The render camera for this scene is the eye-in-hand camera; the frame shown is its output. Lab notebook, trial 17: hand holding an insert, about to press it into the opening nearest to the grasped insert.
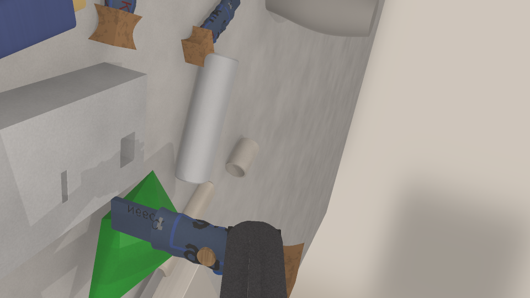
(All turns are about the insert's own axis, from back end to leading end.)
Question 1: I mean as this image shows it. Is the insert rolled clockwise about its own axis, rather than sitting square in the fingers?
Yes
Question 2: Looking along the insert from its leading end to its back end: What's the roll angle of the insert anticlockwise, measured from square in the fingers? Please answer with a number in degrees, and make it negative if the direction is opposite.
+10.3
